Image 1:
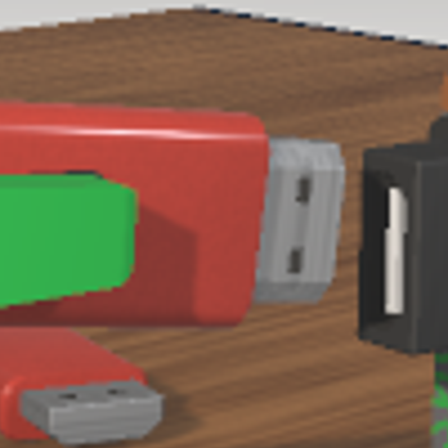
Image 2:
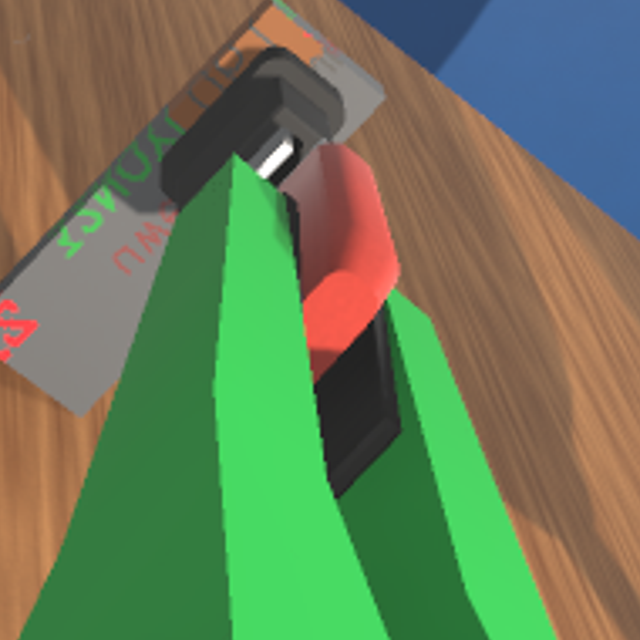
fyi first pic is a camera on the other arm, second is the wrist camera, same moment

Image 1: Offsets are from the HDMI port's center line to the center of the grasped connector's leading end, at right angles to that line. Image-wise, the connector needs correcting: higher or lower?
Lower
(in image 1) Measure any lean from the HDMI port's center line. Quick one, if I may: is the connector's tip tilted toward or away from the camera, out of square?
Toward
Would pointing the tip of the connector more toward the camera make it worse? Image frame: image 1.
Yes
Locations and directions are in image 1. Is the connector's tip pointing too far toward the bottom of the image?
Yes
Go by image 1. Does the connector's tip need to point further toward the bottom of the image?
No
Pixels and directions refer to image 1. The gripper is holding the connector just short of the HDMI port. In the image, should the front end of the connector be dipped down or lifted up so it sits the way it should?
up
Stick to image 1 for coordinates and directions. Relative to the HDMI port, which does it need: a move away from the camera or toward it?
away
